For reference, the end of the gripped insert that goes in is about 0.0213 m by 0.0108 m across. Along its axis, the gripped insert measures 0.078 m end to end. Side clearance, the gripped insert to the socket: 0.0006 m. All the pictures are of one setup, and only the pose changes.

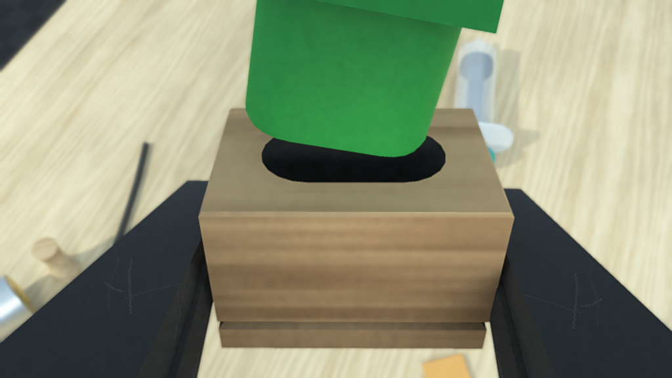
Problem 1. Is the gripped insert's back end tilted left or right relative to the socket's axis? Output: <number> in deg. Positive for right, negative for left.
11
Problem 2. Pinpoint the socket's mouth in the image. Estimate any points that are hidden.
(353, 153)

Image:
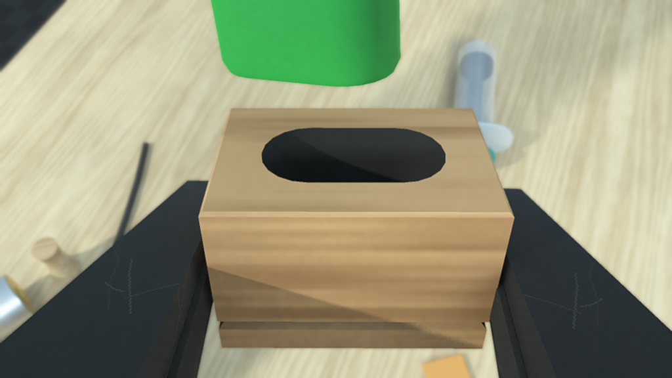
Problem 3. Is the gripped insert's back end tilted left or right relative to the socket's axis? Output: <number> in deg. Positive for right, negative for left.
-5
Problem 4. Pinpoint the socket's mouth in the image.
(353, 153)

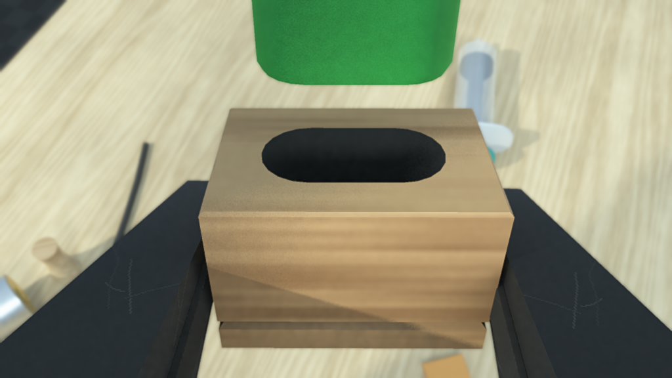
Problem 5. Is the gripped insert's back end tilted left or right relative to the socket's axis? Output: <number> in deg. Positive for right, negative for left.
0
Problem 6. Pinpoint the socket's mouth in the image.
(353, 153)

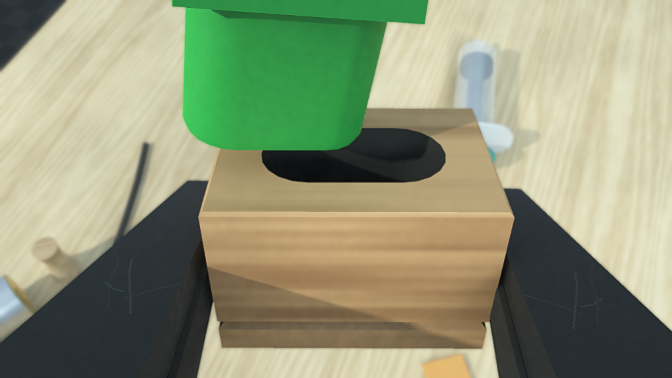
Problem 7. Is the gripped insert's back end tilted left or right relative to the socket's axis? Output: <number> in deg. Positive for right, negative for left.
10
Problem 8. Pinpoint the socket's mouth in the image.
(353, 153)

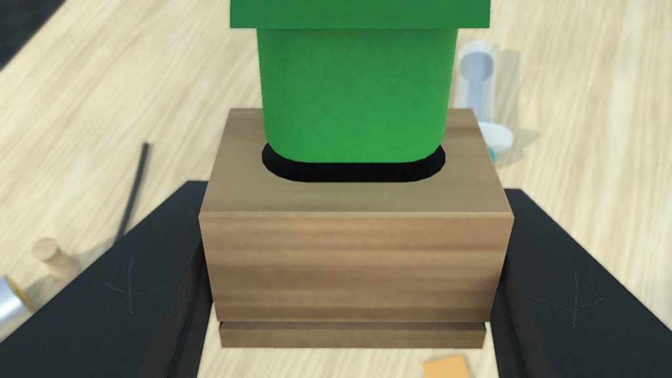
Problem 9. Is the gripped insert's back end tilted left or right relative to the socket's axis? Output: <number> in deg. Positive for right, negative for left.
0
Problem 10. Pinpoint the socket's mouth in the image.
(353, 153)

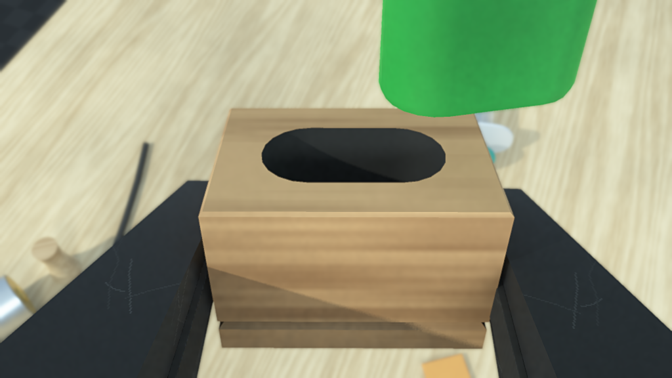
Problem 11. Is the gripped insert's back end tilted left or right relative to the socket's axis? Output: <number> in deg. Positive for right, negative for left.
0
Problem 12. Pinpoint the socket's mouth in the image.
(353, 153)
